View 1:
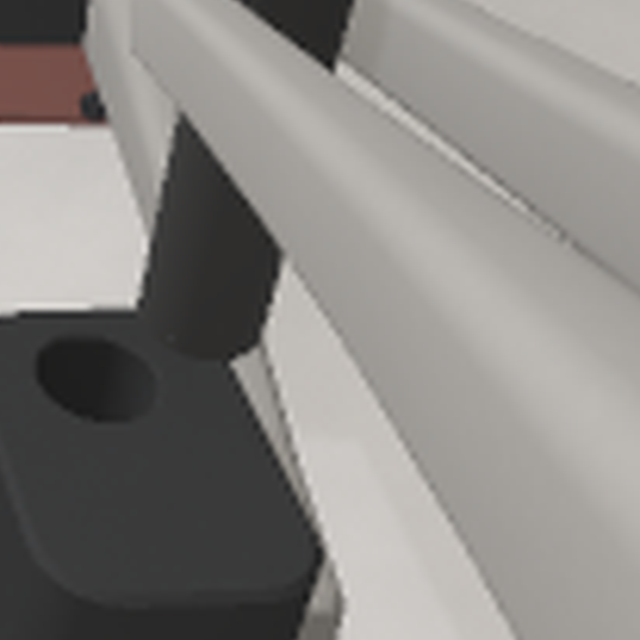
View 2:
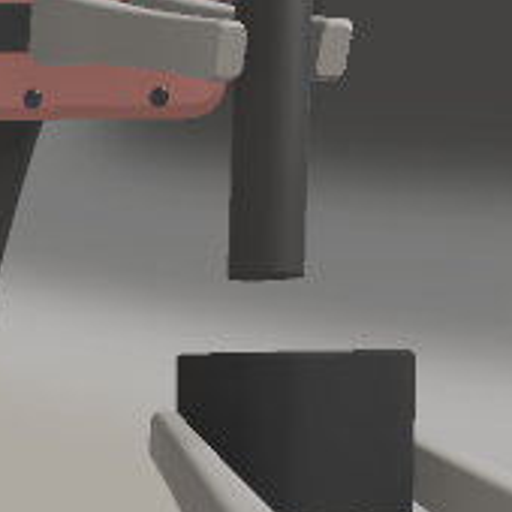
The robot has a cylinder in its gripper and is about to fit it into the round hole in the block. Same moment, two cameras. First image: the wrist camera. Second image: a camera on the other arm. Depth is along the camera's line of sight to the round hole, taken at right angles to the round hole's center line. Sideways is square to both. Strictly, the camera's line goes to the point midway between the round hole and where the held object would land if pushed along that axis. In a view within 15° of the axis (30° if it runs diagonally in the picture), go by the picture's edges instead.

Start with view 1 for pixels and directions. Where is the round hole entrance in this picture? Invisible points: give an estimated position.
(98, 376)
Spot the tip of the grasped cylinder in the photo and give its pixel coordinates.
(199, 316)
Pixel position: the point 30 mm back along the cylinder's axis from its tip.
(268, 33)
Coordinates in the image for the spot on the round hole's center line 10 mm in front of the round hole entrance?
(116, 295)
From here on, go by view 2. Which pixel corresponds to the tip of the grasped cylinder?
(265, 277)
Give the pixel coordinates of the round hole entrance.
(317, 350)
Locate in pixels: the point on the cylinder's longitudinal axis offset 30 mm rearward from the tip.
(271, 61)
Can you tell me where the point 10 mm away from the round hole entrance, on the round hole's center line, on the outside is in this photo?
(318, 278)
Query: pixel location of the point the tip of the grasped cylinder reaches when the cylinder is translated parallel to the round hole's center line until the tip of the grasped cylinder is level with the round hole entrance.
(264, 351)
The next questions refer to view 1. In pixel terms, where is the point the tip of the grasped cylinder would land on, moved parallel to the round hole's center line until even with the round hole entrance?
(176, 403)
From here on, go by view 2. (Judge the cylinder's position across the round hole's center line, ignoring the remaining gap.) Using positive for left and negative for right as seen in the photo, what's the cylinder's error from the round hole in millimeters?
+7 mm
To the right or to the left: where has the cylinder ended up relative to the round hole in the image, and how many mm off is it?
To the left, 7 mm
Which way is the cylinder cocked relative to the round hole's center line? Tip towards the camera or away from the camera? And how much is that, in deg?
towards, 2°
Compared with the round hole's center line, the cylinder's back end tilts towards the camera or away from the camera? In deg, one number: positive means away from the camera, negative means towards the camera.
2
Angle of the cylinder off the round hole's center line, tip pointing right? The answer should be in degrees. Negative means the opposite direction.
-1
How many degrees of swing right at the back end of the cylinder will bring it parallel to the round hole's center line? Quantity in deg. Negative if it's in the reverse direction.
-1
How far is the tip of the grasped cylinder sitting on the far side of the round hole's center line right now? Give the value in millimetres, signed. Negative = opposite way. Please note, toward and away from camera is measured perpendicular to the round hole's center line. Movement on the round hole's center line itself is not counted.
0
